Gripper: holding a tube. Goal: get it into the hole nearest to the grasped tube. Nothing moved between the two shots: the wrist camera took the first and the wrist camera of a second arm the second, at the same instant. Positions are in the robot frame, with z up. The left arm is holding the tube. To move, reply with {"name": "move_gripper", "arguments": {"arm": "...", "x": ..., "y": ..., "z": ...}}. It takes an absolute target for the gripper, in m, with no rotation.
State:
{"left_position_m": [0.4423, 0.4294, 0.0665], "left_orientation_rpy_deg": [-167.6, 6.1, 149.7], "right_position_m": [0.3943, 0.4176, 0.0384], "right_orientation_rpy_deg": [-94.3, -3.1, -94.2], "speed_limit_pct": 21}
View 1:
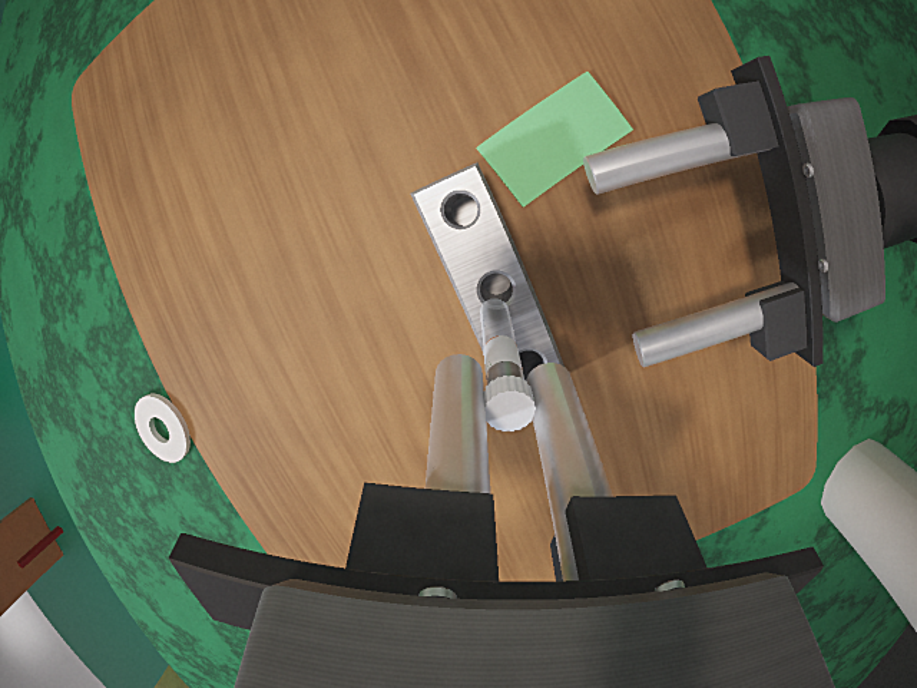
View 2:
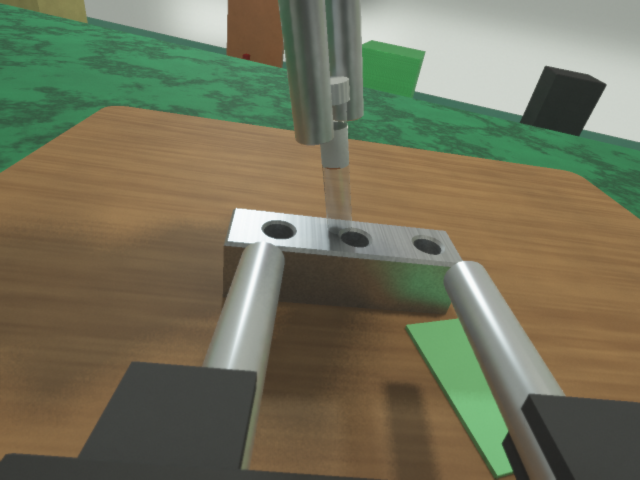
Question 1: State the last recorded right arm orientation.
[-94.3, -3.1, -94.2]
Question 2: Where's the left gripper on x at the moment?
0.4423
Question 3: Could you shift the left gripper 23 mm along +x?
{"name": "move_gripper", "arguments": {"arm": "left", "x": 0.4653, "y": 0.4294, "z": 0.0665}}
